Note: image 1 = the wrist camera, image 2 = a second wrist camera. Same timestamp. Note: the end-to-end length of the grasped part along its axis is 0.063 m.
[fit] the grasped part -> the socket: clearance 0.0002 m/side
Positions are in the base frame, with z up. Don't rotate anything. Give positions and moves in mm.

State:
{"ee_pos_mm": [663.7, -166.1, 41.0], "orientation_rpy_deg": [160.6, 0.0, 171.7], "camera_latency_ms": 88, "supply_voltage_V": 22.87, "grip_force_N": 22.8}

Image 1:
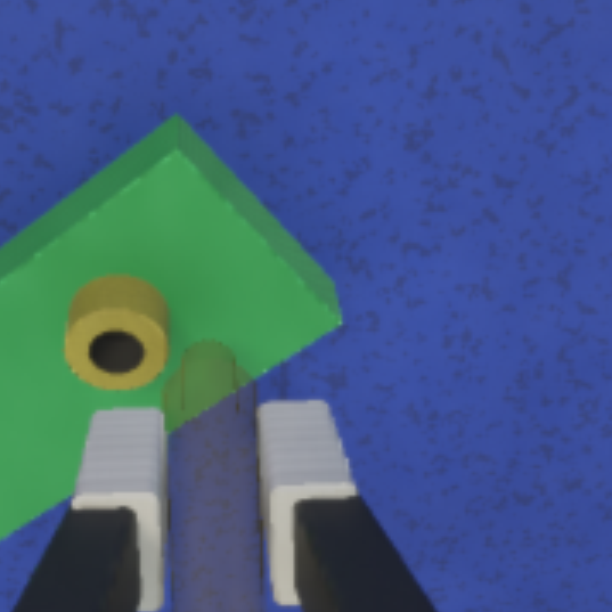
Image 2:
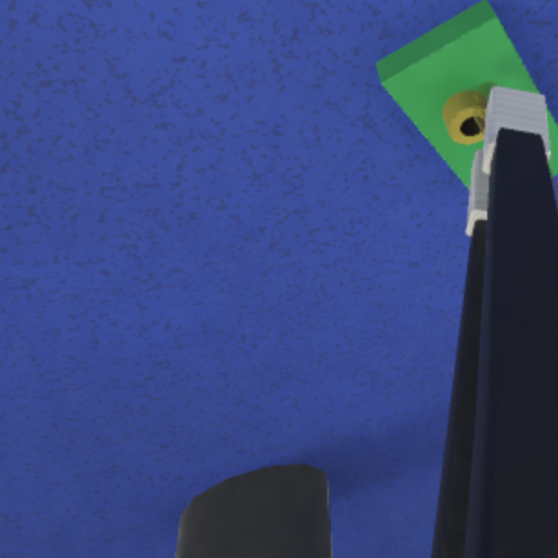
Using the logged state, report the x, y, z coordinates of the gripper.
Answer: [663.7, -166.1, 41.0]
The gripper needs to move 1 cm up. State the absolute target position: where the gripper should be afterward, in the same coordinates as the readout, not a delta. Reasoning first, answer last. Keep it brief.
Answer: Now at [663.7, -166.1, 41.0]
Move by [0.0, 0.0, 10.0]
x: 663.7 + 0.0 = 663.7
y: -166.1 + 0.0 = -166.1
z: 41.0 + 10.0 = 51.0
=> [663.7, -166.1, 51.0]
